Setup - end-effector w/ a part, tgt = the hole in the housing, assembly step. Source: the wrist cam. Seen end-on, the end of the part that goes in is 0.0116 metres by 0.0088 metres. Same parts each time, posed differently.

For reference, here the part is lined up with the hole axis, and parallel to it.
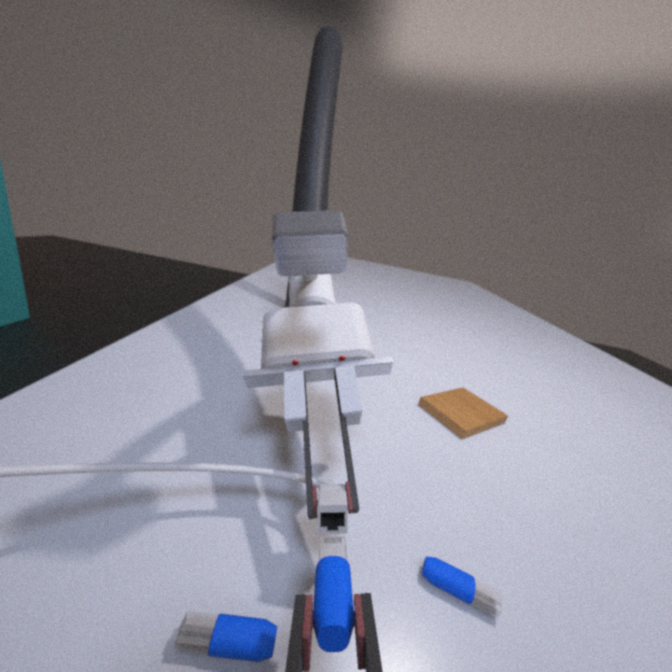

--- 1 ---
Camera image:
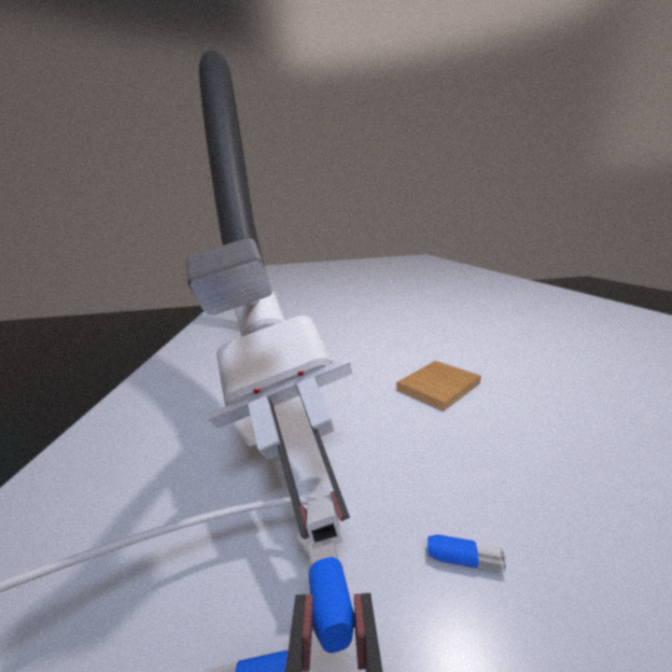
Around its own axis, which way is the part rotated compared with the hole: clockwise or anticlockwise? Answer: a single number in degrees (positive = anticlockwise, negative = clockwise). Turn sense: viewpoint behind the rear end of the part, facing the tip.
-7

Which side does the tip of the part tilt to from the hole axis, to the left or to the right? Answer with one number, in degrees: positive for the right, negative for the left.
-5

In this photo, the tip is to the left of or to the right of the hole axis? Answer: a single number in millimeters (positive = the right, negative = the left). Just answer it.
-1.7

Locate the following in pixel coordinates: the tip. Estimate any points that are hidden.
(321, 547)

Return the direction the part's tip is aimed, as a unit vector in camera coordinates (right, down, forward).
[-0.16, 0.03, 0.99]

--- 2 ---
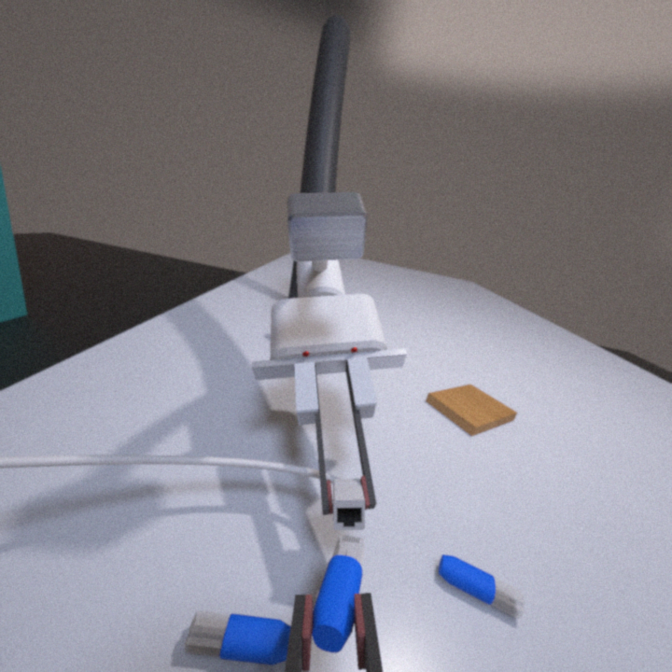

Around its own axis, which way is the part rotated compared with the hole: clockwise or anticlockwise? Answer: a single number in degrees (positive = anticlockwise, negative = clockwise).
0

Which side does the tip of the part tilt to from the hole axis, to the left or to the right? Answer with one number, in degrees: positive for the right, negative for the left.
+14

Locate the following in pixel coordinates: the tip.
(352, 543)

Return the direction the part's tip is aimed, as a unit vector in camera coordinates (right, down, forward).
[0.23, -0.04, 0.97]

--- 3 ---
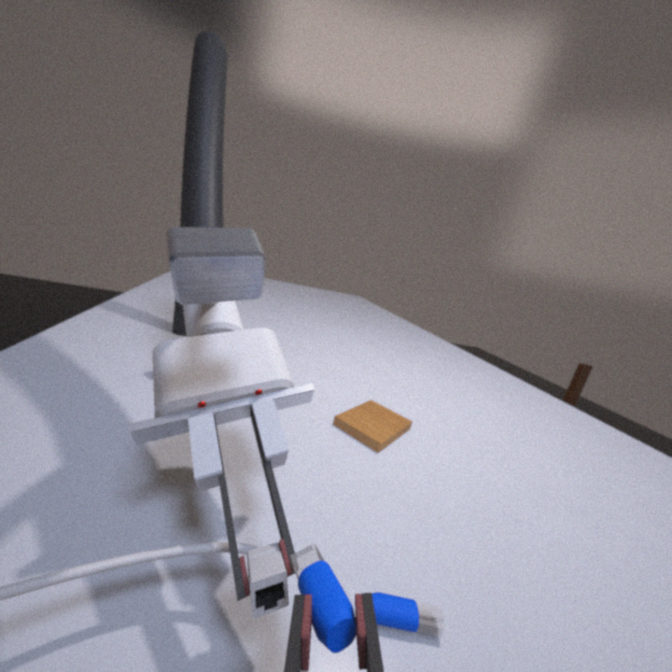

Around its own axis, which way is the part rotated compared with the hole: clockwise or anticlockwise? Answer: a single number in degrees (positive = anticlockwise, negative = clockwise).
+9

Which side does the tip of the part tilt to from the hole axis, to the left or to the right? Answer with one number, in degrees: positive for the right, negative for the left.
-2

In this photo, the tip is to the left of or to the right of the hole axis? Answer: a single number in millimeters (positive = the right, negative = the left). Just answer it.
+18.0

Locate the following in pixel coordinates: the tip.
(304, 555)

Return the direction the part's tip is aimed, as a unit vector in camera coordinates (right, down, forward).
[-0.37, 0.08, 0.92]

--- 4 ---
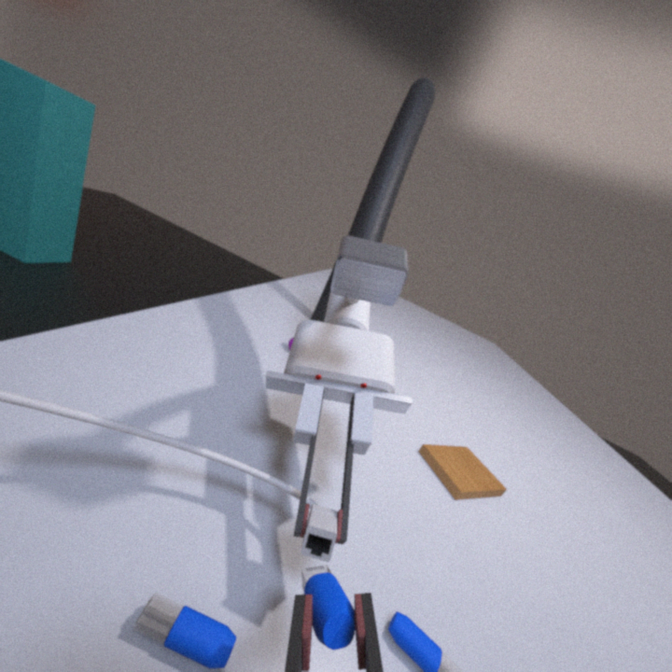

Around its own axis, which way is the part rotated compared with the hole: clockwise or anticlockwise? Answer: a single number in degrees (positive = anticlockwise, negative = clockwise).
+16

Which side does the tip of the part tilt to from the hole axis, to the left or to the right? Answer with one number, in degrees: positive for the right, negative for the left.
-13

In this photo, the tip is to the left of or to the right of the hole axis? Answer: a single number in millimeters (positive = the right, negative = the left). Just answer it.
-0.3

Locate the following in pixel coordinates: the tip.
(314, 575)

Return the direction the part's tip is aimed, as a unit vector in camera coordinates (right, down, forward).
[-0.24, 0.31, 0.92]

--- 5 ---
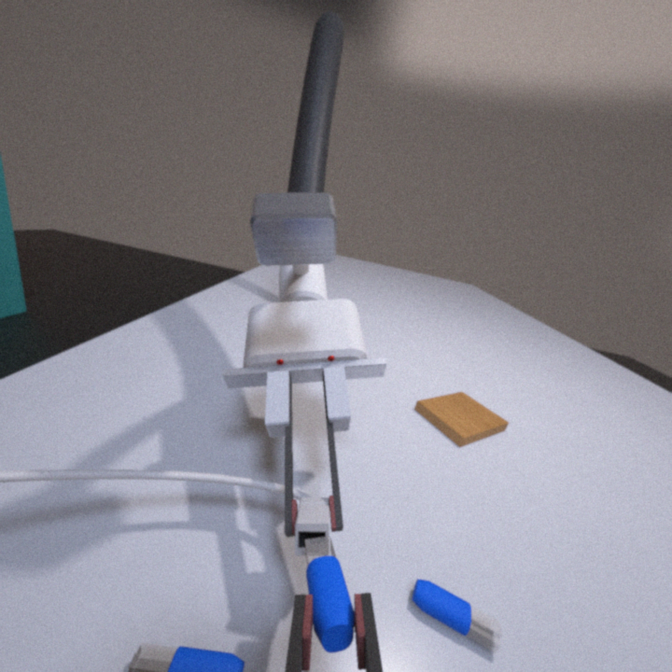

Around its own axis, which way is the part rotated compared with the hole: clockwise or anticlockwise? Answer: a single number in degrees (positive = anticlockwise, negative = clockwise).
+1

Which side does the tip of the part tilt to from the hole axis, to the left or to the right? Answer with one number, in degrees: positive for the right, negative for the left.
-11

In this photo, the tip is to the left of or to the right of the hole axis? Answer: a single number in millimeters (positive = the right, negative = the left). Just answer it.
+2.8

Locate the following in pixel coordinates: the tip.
(317, 544)

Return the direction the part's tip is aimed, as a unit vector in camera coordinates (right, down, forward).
[-0.21, -0.02, 0.98]
